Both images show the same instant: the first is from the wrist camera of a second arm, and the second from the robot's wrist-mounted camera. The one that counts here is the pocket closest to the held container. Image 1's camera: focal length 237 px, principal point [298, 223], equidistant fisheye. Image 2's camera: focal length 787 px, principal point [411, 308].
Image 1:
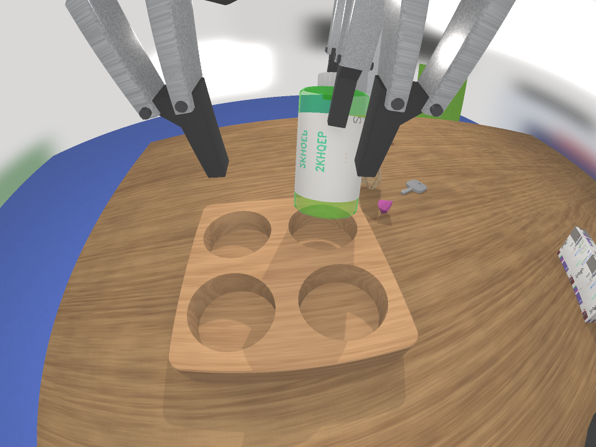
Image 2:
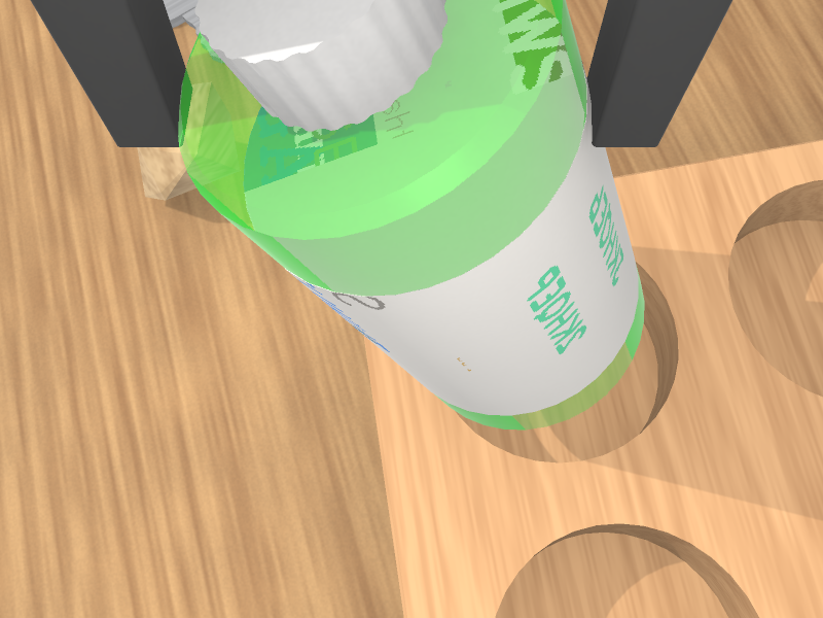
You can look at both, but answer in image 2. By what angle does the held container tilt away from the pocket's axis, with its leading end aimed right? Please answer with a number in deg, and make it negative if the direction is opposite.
16.3

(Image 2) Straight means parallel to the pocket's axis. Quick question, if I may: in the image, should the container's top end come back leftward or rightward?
It should come back 16.3° rightward.

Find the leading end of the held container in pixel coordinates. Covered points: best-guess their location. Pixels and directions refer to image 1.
[325, 207]

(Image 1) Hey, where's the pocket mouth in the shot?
[323, 224]

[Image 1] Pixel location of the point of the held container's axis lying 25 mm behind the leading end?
[328, 176]

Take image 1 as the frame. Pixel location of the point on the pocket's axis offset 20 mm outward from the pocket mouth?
[324, 204]

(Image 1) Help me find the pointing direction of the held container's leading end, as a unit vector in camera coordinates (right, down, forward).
[-0.05, 0.91, 0.41]

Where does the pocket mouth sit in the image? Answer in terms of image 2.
[553, 340]

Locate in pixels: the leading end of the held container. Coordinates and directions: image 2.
[524, 317]

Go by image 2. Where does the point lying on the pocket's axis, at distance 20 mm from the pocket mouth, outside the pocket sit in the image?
[561, 309]

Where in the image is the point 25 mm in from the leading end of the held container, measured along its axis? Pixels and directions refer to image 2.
[493, 269]

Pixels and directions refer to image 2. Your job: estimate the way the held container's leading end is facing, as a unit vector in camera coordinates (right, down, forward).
[0.36, 0.37, 0.86]

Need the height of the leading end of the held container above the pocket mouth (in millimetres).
11.7

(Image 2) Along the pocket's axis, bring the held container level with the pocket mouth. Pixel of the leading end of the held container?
[522, 335]

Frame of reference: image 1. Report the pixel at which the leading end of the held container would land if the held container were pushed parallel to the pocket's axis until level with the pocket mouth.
[324, 219]

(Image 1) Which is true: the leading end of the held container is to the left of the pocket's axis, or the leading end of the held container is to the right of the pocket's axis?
right

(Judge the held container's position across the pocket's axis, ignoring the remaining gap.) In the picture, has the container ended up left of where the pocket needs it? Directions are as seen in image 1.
No
